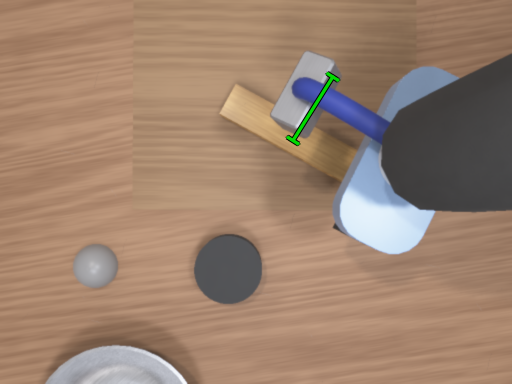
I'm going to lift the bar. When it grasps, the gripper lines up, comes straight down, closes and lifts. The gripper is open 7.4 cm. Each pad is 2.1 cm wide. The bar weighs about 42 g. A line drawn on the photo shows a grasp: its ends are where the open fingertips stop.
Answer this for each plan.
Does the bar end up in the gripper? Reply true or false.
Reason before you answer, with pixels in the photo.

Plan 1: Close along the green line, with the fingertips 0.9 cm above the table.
Open fingertips: (293, 140) and (332, 76)
Way in: a finger hits the bar at (283, 135).
Answer: false
